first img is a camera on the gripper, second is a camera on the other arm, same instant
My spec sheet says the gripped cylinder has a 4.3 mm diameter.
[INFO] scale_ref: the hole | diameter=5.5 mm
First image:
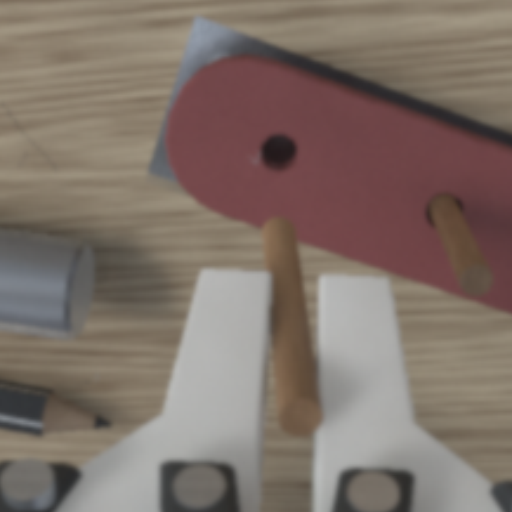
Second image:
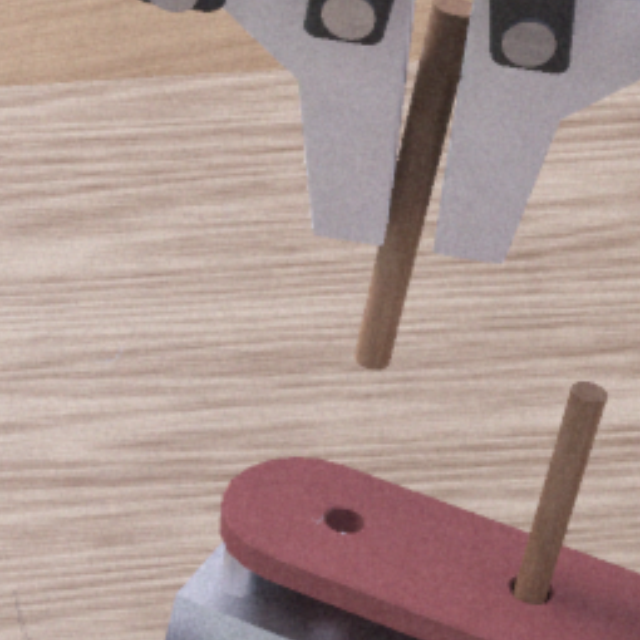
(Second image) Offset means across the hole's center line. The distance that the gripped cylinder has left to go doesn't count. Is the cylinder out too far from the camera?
No
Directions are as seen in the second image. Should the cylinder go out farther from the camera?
Yes
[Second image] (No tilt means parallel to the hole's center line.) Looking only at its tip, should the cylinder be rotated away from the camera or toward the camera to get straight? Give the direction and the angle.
Toward the camera, 7°
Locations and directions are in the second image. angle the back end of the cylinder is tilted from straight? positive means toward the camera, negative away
+7°
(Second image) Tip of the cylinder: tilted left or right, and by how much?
Left by 3°
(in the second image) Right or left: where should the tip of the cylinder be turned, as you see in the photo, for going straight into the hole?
right
